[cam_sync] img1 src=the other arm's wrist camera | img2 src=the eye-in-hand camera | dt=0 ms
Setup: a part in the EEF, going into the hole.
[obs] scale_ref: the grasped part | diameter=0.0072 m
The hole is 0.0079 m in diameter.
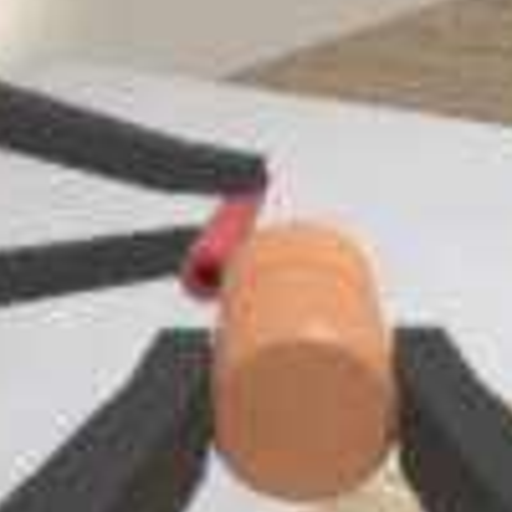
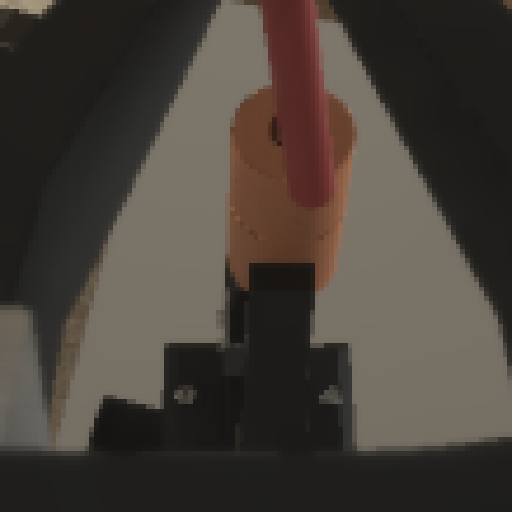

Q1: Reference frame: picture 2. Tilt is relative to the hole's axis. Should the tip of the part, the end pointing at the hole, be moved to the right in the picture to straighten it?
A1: No
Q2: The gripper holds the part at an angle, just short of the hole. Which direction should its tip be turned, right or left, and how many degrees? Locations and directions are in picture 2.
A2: Left, 7.7 degrees
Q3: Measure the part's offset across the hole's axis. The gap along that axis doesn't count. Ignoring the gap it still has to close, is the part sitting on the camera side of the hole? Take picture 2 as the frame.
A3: Yes
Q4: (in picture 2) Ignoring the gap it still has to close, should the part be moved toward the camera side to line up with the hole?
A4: No
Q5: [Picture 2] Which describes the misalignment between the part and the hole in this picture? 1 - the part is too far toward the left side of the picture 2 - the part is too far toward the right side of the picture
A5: 2
